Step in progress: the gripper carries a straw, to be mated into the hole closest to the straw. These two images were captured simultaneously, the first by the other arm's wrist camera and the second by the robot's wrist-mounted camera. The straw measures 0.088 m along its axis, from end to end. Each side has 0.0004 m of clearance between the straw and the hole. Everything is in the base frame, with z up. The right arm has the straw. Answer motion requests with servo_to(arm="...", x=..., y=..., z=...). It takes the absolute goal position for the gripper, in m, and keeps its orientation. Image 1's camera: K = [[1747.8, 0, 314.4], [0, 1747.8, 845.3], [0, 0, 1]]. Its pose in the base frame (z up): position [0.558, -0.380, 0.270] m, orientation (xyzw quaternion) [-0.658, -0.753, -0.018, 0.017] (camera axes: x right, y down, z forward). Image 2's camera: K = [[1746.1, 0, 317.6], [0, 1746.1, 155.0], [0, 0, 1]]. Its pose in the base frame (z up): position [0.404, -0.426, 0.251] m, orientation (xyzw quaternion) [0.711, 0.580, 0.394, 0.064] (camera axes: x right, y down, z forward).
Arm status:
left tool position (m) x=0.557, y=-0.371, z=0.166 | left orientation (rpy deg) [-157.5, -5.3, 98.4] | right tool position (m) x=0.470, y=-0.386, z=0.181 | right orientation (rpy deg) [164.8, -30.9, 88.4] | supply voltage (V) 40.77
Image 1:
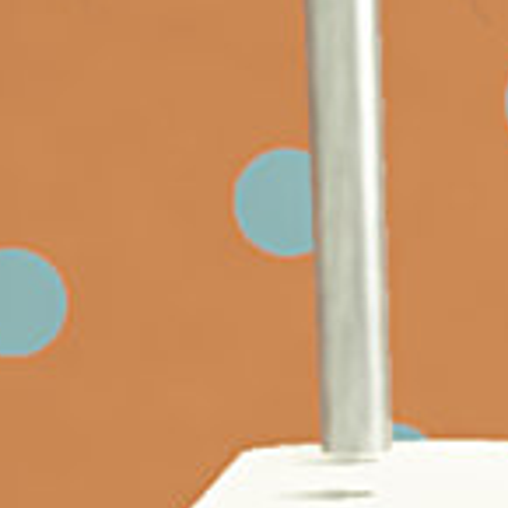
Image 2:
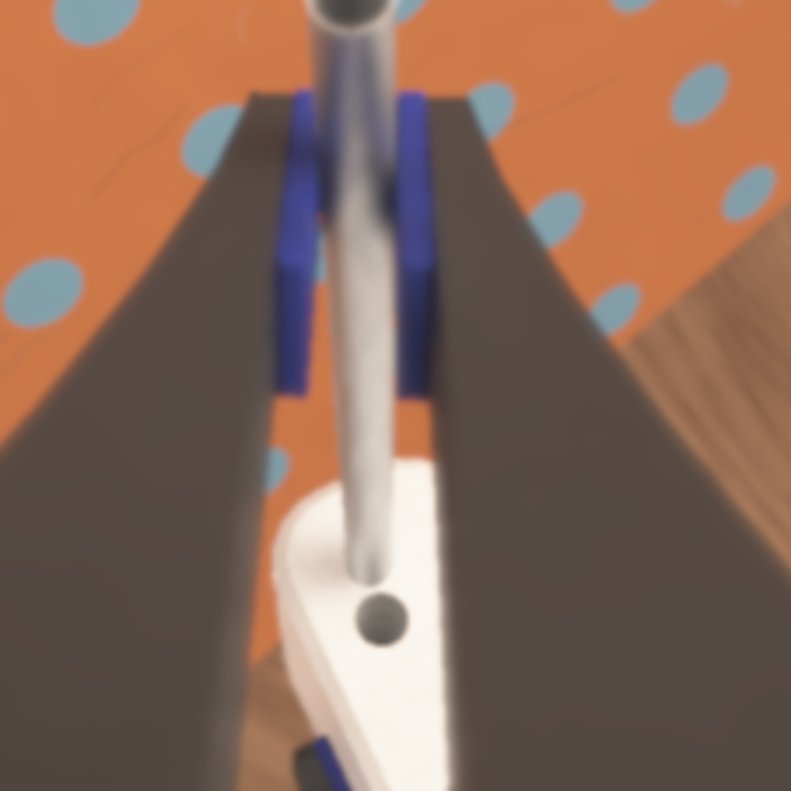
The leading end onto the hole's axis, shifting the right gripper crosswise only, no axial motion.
servo_to(arm="right", x=0.472, y=-0.387, z=0.186)

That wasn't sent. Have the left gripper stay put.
servo_to(arm="left", x=0.557, y=-0.371, z=0.166)

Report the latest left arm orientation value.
[-157.5, -5.3, 98.4]
